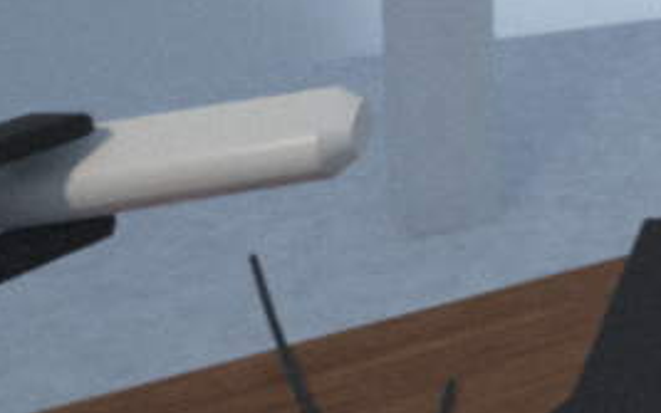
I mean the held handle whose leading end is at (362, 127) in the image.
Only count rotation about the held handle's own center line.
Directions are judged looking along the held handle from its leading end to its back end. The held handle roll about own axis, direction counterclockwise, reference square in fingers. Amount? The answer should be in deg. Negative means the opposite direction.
26

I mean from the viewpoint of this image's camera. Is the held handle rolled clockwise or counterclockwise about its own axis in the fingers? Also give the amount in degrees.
26° counterclockwise

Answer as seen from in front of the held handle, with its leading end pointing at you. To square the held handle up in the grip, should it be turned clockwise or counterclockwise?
clockwise
